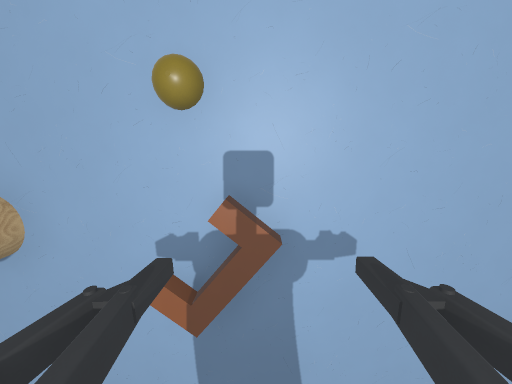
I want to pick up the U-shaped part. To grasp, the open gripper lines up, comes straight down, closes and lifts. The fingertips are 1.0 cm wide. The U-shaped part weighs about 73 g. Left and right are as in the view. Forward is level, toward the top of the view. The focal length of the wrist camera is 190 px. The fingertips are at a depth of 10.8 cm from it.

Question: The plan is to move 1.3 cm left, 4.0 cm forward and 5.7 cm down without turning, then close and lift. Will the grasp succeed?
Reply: No
